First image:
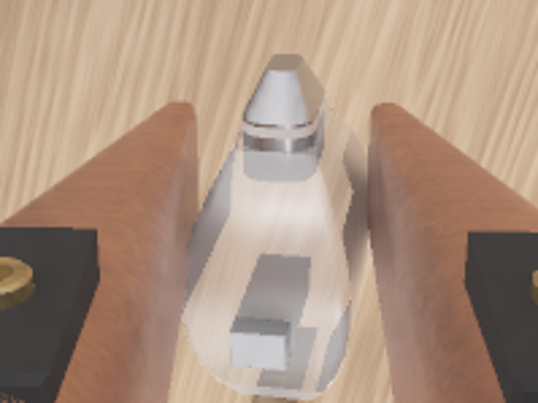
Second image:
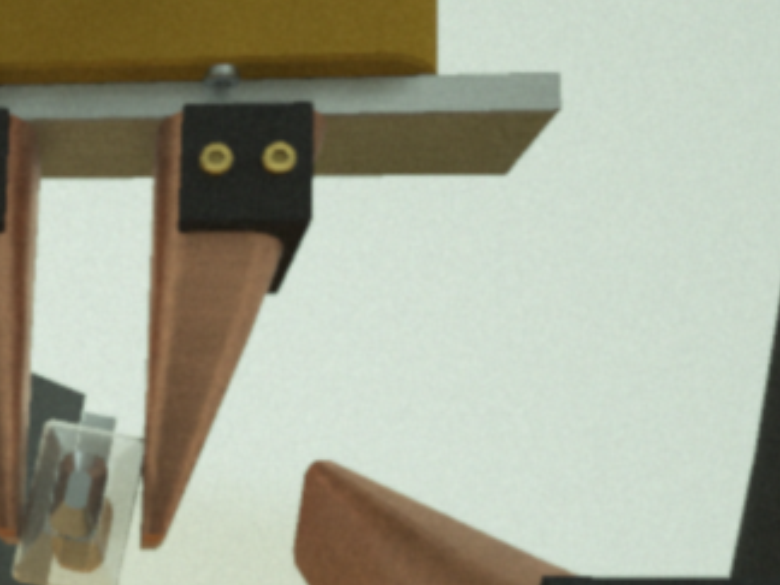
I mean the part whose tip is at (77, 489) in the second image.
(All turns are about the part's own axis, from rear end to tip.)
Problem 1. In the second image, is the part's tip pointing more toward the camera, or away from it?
Toward

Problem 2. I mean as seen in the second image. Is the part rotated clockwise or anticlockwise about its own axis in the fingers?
Clockwise
